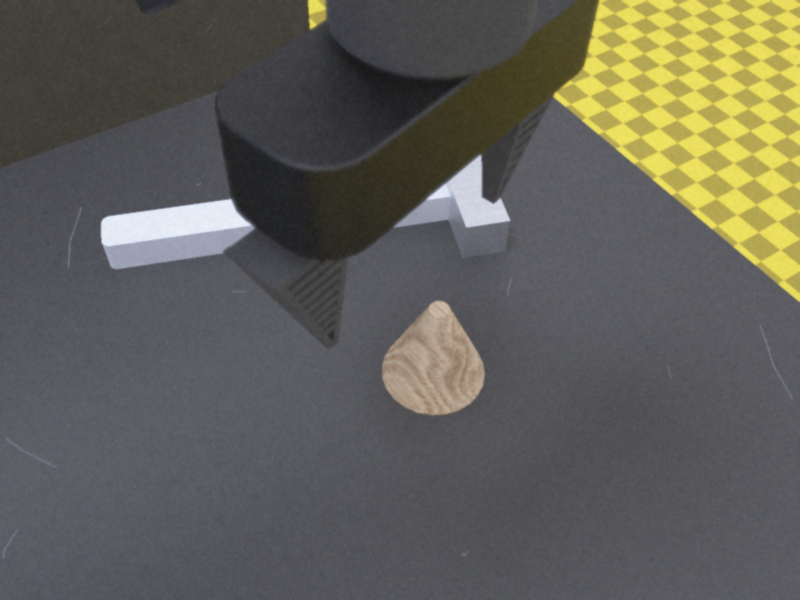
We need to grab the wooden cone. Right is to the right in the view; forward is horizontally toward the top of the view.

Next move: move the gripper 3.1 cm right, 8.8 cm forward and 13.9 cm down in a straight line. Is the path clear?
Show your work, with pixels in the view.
Path of the gripper's tip: (415, 264) to (463, 317)
Height above the table: 15.2 cm to 1.3 cm
After 15.7 cm, a finger hits the wooden cone at (416, 365).
Answer: No
